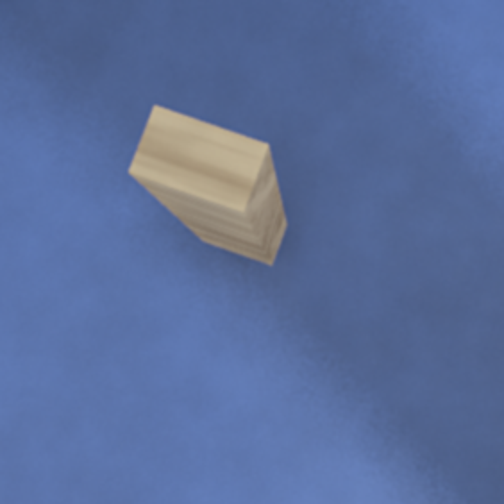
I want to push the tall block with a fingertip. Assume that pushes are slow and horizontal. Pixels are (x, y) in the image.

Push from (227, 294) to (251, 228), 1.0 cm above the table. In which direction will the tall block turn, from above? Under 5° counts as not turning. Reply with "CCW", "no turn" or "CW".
CCW
